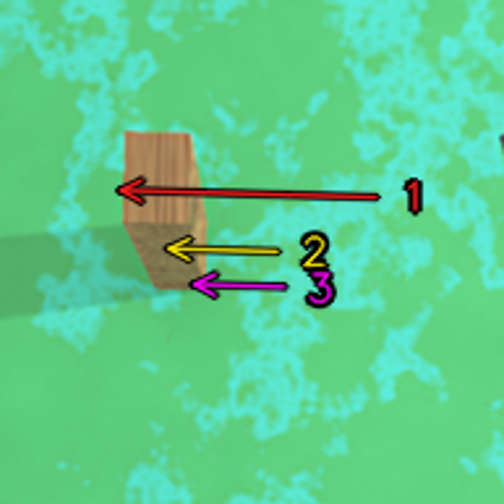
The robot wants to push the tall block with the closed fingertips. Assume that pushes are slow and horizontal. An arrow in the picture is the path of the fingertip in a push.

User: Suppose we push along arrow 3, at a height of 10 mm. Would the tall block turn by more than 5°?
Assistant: Yes
